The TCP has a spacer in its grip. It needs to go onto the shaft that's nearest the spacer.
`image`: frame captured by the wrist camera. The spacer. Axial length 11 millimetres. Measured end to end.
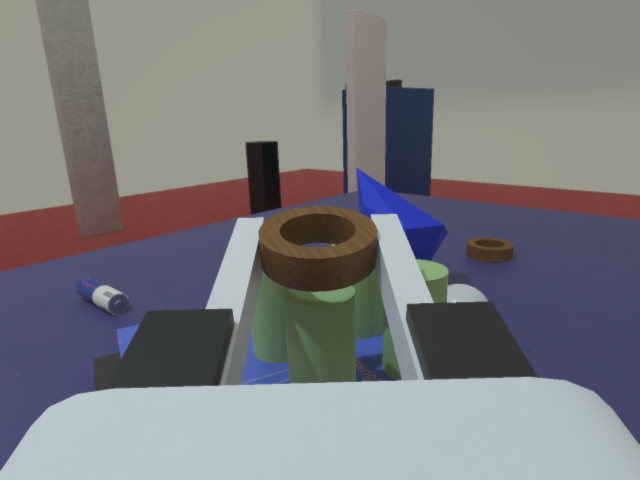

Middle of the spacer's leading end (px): (318, 260)
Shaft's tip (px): (319, 291)
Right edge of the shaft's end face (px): (354, 289)
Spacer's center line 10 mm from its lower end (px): (317, 232)
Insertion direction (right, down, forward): [0.03, 0.96, 0.27]
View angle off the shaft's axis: 68°
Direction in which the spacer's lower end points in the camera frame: [0.02, 0.89, 0.46]

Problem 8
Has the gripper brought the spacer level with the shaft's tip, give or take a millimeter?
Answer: No
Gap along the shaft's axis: 10 mm
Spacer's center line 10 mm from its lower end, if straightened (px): (317, 230)
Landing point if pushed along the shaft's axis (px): (319, 289)

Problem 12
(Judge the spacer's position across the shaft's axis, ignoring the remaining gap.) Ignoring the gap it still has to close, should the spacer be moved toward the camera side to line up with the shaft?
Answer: Yes

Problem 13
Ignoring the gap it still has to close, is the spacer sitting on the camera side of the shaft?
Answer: No

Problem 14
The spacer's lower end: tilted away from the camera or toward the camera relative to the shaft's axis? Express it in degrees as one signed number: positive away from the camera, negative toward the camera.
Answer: +12
